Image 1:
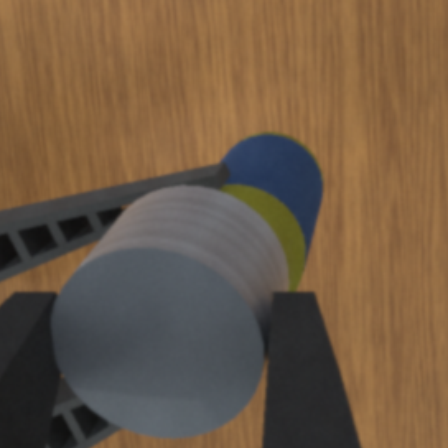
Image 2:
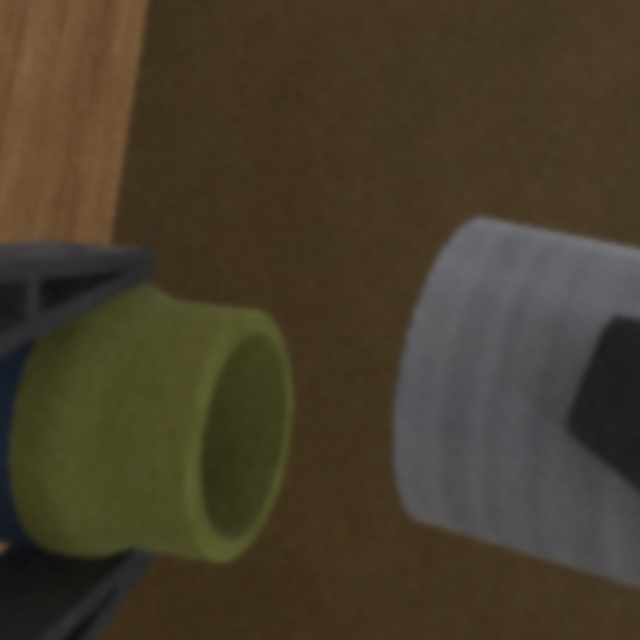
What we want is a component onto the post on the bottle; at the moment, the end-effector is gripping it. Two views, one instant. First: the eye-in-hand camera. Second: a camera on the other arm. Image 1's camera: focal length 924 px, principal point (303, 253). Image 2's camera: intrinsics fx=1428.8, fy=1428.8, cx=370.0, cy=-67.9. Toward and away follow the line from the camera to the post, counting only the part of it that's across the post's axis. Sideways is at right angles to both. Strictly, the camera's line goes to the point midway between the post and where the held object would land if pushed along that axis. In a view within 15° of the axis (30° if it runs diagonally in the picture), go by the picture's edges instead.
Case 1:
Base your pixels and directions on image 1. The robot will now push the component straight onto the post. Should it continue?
No. Tilt the component's back end 7° closer to the camera, pivoting on its leading end. Move the component 4.3 mm right and 7.6 mm farther from the camera. Then slide it straight on.
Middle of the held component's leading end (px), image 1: (196, 273)
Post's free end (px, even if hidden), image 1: (221, 283)
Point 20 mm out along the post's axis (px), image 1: (199, 326)
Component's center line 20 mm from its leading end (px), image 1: (160, 338)
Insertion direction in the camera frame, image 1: [0.08, -0.30, 0.95]
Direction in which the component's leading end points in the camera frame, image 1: [0.13, -0.41, 0.90]
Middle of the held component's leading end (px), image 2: (455, 365)
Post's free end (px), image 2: (246, 434)
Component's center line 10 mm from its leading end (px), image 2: (555, 390)
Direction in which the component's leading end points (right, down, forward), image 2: [-0.89, -0.10, 0.44]
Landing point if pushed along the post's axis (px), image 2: (261, 343)
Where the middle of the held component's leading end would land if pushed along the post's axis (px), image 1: (219, 235)

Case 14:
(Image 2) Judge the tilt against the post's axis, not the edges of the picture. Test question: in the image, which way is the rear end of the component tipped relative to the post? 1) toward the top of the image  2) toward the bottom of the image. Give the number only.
2

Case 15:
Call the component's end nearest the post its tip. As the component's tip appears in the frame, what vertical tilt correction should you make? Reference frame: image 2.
Tip tilted down
